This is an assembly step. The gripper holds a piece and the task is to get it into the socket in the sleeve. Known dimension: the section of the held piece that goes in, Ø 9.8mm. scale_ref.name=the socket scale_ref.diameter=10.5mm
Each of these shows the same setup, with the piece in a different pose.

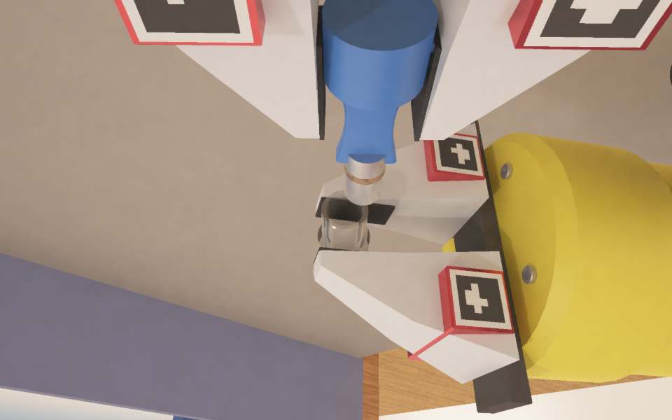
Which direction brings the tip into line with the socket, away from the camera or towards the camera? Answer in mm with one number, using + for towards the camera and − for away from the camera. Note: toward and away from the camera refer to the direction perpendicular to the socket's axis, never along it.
-1

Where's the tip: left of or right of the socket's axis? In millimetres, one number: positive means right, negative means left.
4

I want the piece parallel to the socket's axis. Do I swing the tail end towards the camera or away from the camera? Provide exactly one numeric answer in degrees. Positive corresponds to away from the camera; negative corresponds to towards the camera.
0

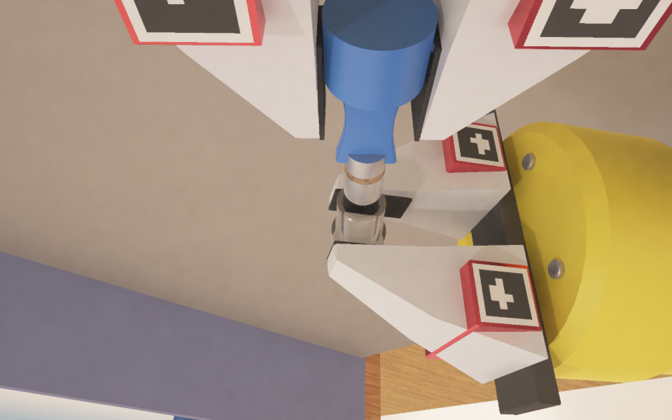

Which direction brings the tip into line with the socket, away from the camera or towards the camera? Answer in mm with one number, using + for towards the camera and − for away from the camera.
0

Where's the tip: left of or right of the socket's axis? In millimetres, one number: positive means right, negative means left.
0

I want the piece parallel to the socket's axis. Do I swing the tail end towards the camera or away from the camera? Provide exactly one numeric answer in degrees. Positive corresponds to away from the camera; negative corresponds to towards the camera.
0

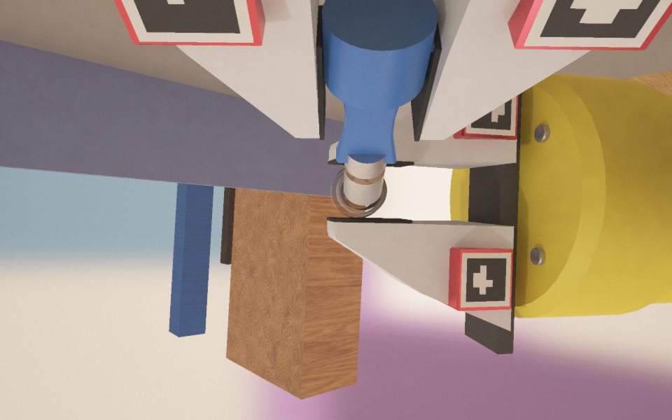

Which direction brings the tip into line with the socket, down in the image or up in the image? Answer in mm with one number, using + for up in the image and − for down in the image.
0

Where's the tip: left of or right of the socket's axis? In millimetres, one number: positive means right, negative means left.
0

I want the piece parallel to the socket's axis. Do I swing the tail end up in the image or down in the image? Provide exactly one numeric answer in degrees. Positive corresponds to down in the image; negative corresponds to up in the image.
33

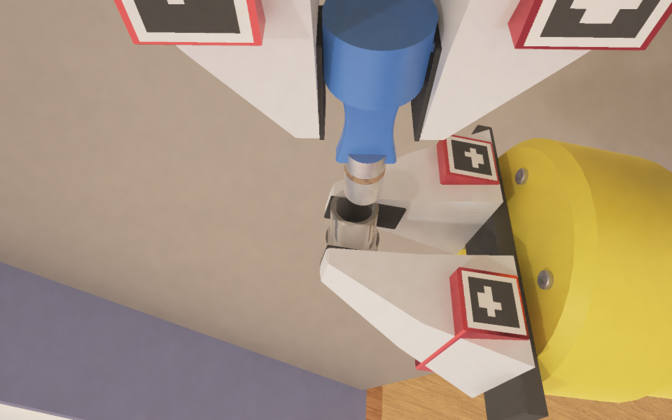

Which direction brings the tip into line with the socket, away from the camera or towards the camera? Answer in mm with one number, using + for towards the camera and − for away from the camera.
-1

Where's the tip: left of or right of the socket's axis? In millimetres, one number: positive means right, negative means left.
2

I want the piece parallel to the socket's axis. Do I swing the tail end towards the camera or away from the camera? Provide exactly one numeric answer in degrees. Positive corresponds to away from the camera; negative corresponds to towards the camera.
4

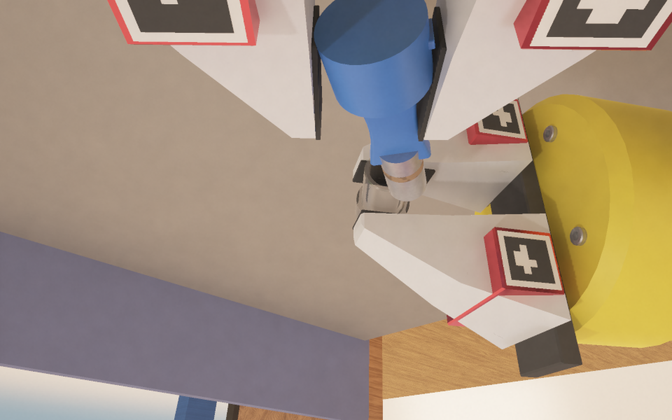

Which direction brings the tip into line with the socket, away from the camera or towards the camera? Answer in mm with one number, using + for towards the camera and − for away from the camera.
-7

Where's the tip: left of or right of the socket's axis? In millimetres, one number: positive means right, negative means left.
6

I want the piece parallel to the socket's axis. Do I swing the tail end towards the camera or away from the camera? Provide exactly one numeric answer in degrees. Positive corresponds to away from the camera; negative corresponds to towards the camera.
4

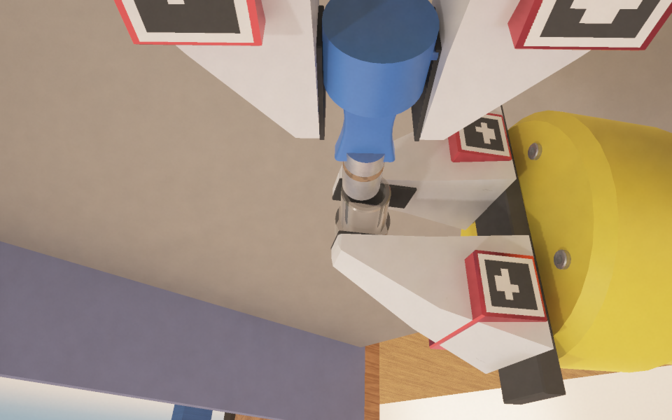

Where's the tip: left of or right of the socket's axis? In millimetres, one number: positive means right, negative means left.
-2

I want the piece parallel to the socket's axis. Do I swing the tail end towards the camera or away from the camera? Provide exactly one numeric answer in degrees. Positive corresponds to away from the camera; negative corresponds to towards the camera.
3

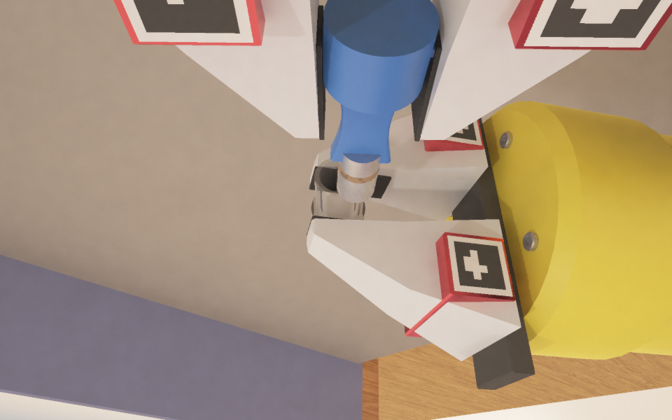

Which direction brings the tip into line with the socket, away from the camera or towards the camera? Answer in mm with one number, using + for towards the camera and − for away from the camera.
-6

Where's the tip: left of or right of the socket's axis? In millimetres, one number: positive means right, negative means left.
5

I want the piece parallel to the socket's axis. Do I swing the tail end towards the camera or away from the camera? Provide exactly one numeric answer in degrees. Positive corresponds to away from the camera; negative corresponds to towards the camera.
3
